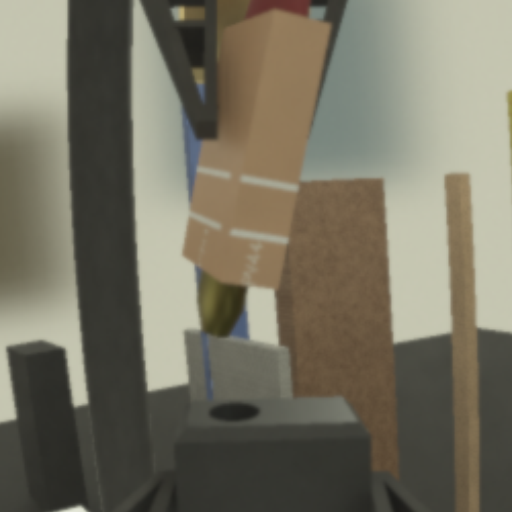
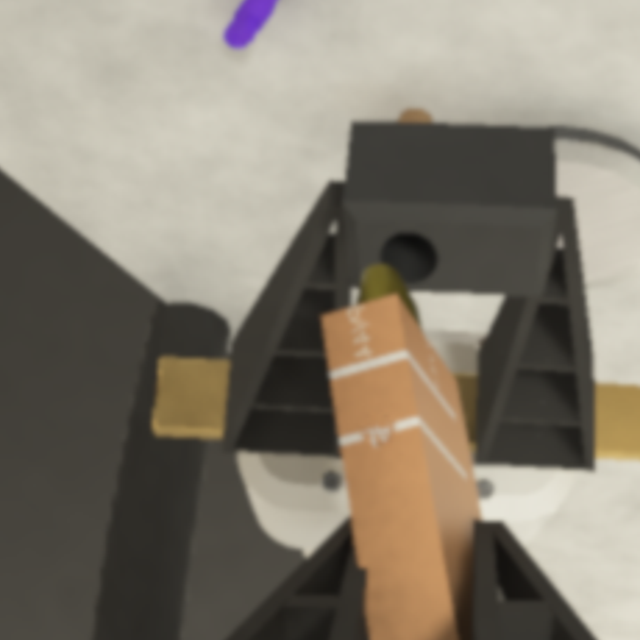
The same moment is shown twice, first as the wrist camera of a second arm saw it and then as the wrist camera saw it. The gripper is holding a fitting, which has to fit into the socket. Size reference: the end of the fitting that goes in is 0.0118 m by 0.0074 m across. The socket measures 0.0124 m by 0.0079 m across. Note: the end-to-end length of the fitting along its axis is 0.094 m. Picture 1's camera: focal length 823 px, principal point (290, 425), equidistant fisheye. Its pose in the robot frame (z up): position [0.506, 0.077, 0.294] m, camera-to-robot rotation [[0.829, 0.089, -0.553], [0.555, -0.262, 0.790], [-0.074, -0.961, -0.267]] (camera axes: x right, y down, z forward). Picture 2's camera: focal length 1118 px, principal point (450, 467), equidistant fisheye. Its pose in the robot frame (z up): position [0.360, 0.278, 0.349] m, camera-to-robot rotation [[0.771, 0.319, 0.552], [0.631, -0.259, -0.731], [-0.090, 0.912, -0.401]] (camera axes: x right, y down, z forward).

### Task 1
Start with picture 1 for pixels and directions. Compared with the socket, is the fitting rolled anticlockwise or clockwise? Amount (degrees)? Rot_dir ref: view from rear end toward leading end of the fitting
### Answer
Anticlockwise, 17°
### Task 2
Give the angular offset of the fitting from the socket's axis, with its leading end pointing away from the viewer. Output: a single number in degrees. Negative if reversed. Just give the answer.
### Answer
+4
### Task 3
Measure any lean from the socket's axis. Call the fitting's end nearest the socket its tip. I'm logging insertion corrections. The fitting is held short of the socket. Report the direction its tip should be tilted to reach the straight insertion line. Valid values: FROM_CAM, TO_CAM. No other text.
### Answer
TO_CAM
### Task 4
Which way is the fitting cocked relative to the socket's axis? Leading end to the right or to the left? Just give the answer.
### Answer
Left
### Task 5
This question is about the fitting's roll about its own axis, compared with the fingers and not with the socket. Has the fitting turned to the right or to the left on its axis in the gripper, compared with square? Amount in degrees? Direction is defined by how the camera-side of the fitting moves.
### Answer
Right, 16°
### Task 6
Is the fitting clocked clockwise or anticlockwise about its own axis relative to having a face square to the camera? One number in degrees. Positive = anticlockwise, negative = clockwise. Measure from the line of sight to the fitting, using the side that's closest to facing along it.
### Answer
+17
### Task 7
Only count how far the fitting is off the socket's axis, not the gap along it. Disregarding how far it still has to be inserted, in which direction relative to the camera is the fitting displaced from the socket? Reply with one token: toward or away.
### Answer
away
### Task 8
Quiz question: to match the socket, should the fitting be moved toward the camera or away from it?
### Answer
Toward it
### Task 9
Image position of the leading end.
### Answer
(215, 332)
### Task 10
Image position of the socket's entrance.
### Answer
(234, 411)
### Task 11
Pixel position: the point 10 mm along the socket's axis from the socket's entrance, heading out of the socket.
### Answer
(232, 346)
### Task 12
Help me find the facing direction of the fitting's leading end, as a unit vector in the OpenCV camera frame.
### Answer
[-0.19, 0.94, 0.29]
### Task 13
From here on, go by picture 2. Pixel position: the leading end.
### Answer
(381, 278)
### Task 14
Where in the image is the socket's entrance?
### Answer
(409, 258)
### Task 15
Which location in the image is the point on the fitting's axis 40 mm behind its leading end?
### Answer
(435, 590)
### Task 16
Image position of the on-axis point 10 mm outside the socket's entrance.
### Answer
(405, 320)
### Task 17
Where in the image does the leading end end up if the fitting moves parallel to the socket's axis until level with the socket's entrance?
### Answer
(386, 210)
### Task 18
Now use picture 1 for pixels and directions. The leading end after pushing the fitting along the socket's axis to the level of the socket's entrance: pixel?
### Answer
(217, 396)
